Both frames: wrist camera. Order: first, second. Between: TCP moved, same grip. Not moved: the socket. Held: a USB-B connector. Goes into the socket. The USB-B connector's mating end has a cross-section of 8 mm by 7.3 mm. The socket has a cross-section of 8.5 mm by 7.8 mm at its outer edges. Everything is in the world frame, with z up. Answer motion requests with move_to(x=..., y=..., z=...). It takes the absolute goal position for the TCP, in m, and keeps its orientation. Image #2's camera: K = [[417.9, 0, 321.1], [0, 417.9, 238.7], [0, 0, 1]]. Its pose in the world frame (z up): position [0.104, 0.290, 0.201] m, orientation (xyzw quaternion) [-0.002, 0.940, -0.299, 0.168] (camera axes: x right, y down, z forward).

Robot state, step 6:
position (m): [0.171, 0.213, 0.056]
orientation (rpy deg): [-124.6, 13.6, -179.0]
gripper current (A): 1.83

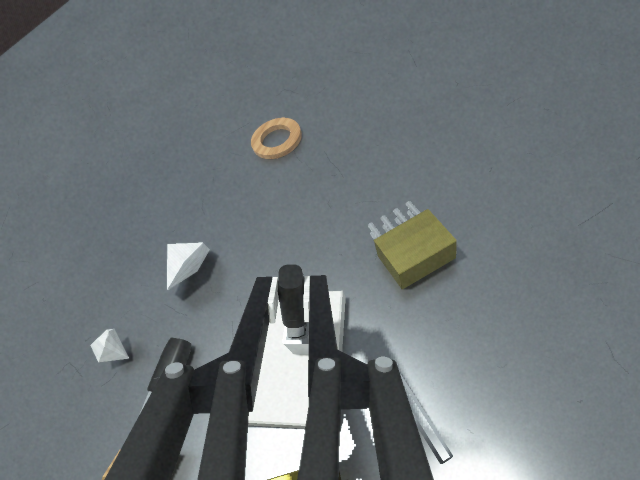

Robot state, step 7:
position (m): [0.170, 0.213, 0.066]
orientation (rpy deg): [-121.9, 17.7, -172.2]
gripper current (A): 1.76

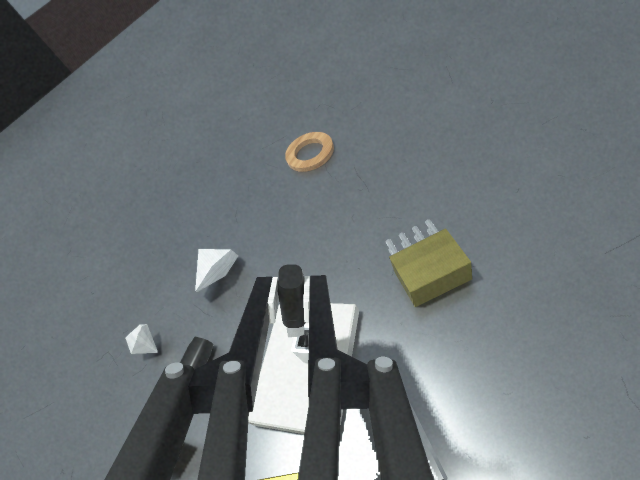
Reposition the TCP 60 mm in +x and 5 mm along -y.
move_to(x=0.230, y=0.208, z=0.066)

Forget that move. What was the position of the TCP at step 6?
[0.171, 0.213, 0.056]

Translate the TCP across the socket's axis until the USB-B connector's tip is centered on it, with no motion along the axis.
move_to(x=0.170, y=0.212, z=0.066)
